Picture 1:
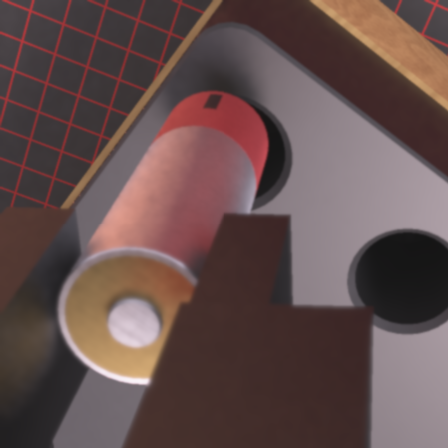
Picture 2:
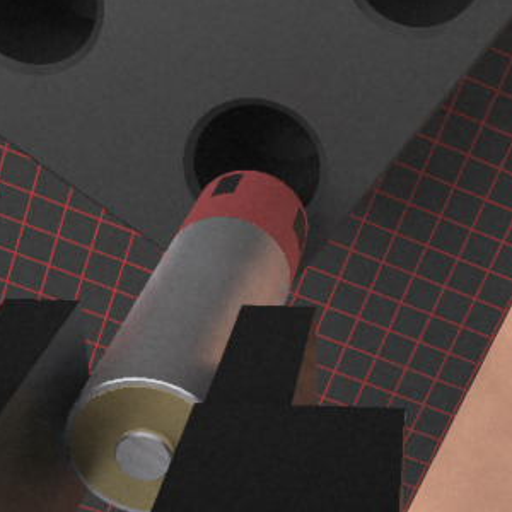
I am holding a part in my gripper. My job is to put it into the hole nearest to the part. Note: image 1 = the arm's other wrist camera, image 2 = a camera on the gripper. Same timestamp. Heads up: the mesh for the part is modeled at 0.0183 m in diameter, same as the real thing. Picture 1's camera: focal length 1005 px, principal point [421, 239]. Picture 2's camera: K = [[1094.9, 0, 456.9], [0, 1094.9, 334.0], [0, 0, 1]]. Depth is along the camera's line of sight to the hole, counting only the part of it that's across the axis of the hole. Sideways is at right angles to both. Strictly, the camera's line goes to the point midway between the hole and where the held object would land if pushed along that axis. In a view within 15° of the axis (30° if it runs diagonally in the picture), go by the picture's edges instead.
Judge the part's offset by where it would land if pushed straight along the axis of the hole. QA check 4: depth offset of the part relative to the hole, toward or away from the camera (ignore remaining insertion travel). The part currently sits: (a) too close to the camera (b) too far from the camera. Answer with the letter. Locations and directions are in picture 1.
a

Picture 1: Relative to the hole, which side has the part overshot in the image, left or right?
Left

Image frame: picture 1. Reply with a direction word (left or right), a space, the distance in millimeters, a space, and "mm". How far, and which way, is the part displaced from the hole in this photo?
left 2.9 mm

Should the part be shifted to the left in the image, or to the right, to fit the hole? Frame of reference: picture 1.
It should be shifted to the right.

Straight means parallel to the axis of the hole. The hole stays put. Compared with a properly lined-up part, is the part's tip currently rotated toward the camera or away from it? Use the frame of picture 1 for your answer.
The tip is rotated 2° away from the camera.

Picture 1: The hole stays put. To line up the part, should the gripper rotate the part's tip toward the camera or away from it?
Rotate the tip 2° toward the camera.
